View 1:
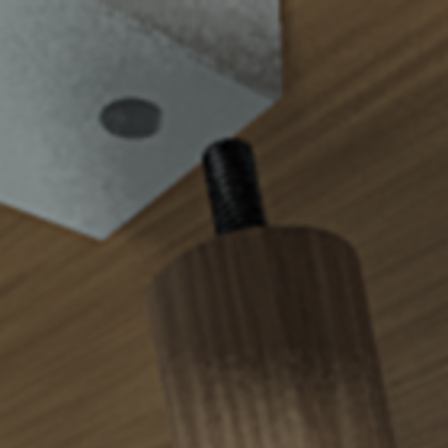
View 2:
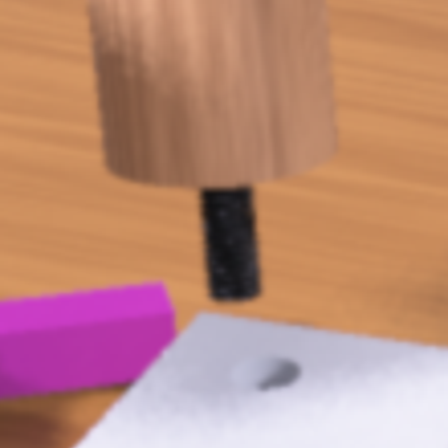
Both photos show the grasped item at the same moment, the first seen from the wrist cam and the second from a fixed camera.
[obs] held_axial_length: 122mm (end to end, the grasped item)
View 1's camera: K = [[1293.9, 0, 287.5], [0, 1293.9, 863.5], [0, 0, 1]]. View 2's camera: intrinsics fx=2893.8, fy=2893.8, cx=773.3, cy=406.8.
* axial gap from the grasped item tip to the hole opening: 4 mm
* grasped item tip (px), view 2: [235, 295]
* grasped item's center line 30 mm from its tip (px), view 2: [208, 13]
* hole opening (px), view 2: [266, 373]
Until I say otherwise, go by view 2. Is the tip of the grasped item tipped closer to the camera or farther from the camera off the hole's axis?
closer
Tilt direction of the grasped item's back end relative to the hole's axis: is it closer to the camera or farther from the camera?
farther
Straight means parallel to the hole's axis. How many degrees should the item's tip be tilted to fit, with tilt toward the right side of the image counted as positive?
-2°
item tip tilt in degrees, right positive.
2
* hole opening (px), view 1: [132, 119]
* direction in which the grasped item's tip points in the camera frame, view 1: [-0.19, -0.98, 0.05]
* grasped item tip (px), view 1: [226, 153]
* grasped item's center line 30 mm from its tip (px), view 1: [278, 417]
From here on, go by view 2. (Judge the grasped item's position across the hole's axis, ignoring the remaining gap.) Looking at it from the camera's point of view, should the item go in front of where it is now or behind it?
front
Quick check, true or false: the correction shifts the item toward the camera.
True
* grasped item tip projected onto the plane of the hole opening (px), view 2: [237, 330]
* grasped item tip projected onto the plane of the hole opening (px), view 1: [225, 116]
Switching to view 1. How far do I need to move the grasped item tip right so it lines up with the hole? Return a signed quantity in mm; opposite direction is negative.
-10
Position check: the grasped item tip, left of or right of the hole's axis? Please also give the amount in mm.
right, 10 mm
